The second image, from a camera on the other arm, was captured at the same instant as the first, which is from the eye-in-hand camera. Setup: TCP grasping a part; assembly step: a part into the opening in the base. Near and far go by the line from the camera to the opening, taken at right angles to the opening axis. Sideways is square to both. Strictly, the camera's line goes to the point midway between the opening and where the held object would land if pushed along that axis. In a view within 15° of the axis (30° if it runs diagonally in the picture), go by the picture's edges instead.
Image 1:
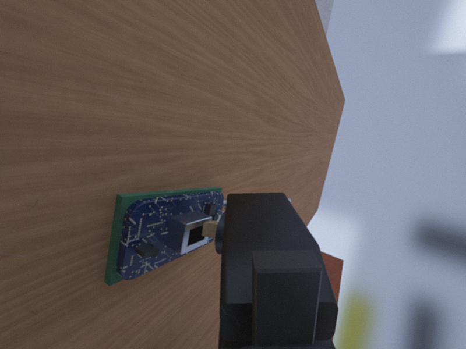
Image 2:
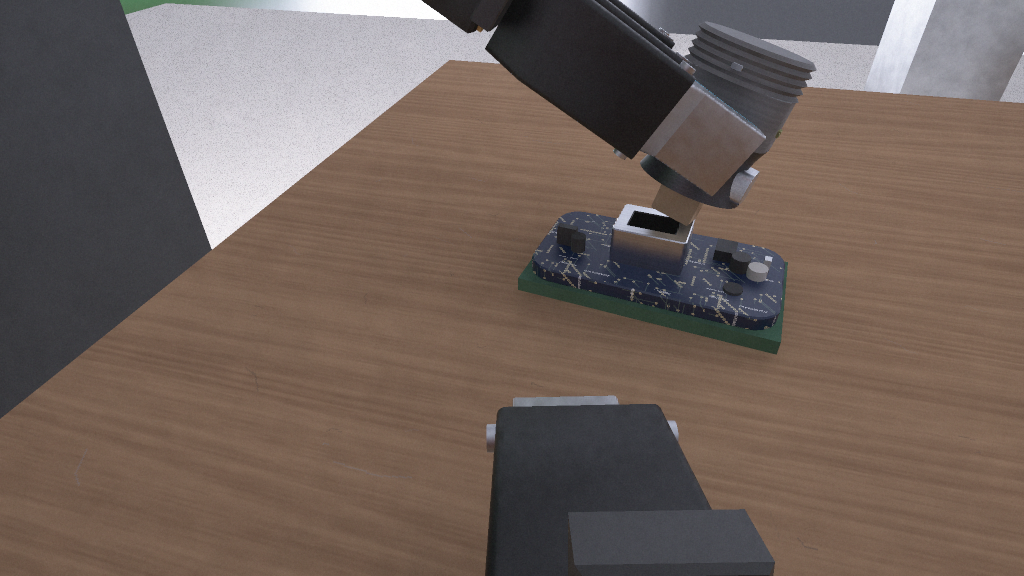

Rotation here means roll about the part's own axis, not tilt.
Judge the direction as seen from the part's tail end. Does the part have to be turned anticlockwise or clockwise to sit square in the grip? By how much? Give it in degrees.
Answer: 26 degrees anticlockwise
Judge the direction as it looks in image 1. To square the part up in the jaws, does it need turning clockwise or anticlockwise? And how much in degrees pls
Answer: 26 degrees anticlockwise
